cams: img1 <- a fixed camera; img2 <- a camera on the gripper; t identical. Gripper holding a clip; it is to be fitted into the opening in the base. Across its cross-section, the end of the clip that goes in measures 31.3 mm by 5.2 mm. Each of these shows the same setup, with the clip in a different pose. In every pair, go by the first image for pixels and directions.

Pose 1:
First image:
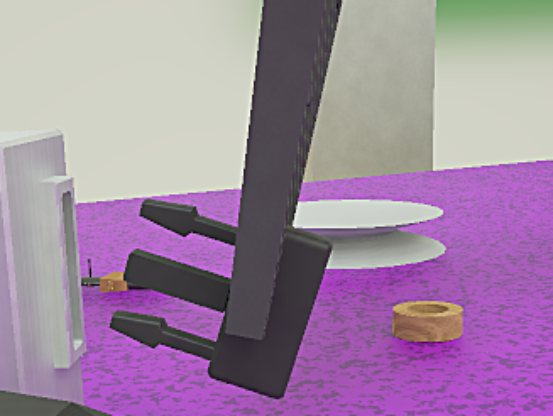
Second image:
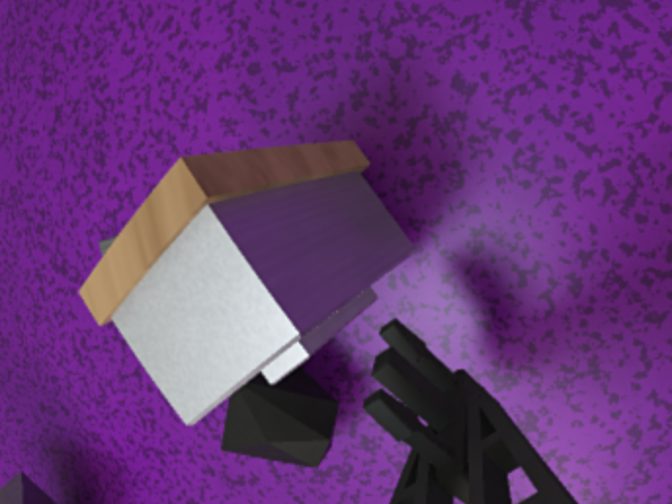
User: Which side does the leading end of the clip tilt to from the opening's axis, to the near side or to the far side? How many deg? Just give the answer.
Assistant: 4° to the near side
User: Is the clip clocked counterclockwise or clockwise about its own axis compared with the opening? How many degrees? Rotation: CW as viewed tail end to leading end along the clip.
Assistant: 0°

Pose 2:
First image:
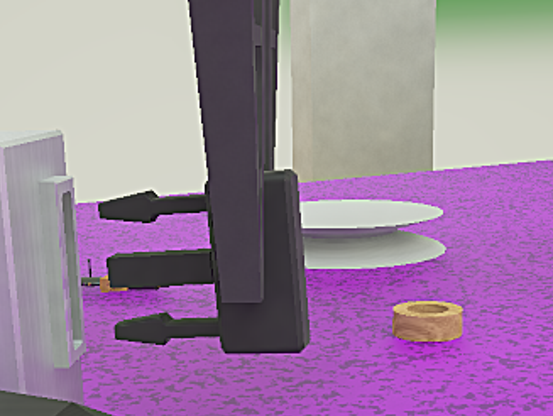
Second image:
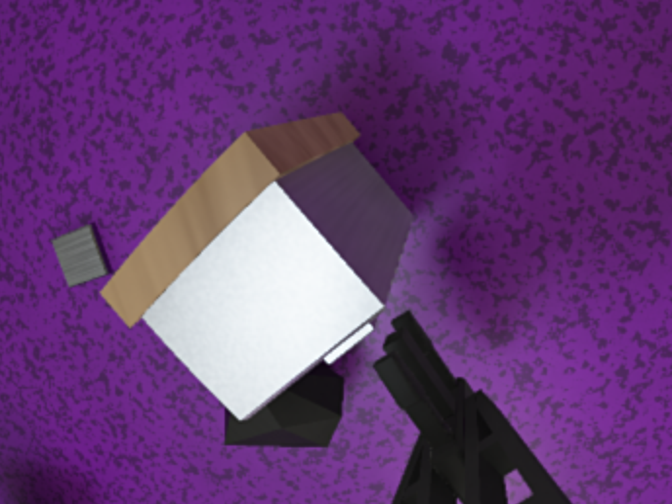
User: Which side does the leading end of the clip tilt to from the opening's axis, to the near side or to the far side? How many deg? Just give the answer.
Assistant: 8° to the far side
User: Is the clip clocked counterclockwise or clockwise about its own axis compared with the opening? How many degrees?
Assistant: 0°

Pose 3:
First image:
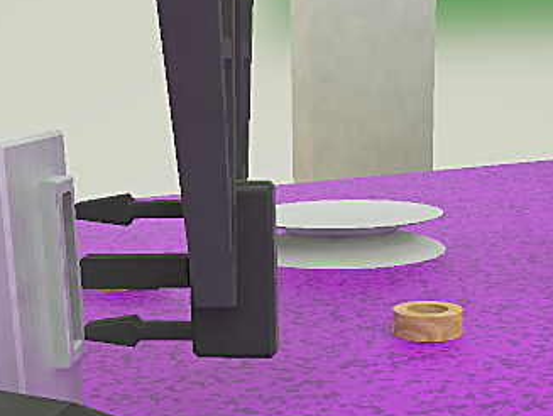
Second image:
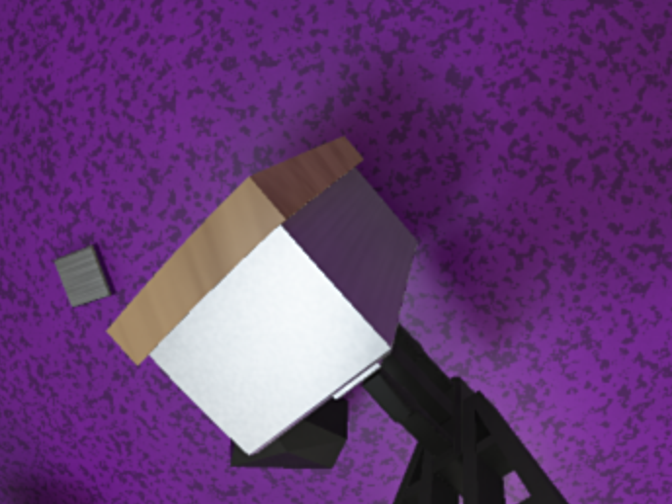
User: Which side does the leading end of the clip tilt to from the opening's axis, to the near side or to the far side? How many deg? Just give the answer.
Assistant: 0°
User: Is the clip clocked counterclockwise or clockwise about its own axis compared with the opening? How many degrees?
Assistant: 0°
